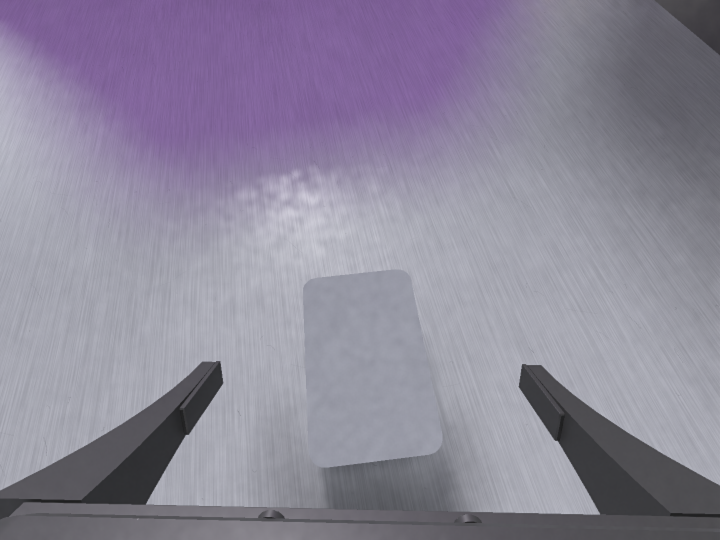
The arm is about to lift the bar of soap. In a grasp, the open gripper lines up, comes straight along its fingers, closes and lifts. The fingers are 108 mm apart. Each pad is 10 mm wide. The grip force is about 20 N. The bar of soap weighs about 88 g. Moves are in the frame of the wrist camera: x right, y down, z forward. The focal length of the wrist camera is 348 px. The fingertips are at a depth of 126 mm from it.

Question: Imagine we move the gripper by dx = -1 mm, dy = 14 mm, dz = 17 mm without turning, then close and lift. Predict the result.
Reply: The fingers miss it, and close on air.

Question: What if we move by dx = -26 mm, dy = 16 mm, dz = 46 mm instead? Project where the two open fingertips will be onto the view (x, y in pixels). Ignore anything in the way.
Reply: (207, 376) and (424, 379)

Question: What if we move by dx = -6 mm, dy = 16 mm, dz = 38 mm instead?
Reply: (240, 381) and (468, 383)

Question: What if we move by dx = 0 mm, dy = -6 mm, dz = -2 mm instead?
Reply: (220, 356) and (521, 359)

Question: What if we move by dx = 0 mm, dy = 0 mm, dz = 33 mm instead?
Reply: (250, 351) and (486, 353)

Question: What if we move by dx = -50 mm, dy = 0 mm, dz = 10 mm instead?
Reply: (106, 364) and (378, 367)

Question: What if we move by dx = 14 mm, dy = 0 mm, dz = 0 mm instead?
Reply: (260, 371) and (558, 375)
